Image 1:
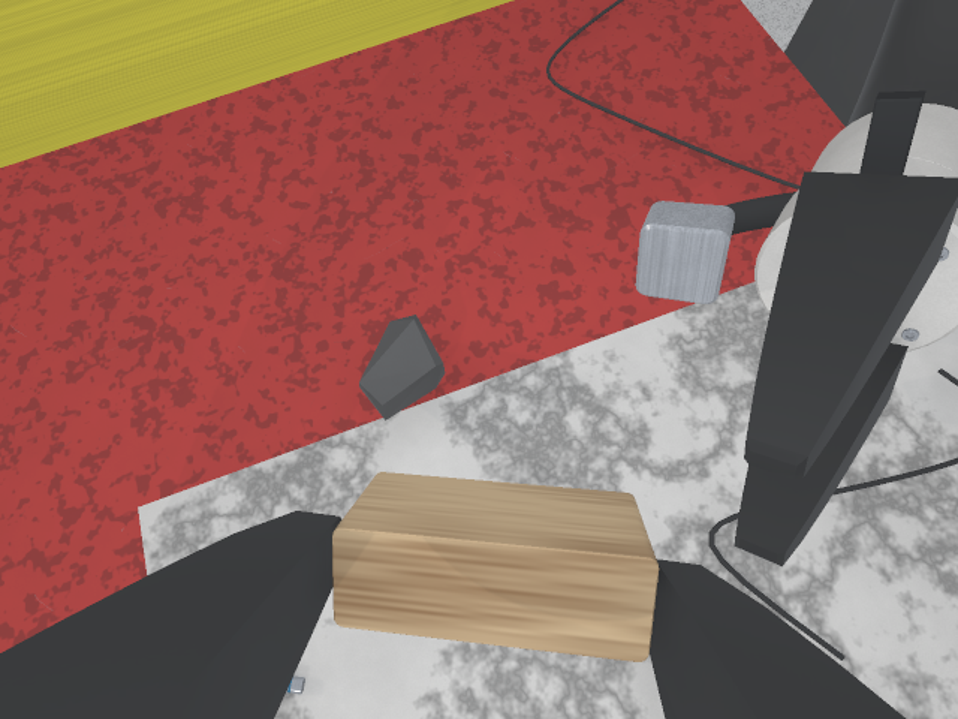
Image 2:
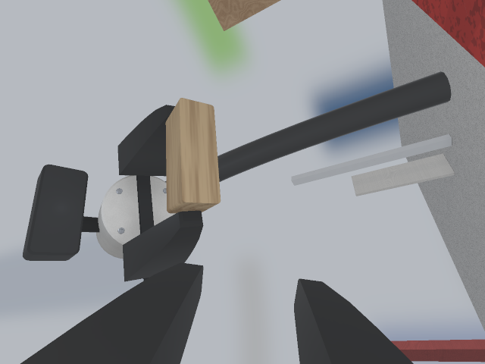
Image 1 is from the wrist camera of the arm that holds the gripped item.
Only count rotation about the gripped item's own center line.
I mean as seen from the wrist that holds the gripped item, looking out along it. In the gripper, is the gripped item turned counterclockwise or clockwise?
counterclockwise
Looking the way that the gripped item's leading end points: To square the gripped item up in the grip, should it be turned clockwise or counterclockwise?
clockwise
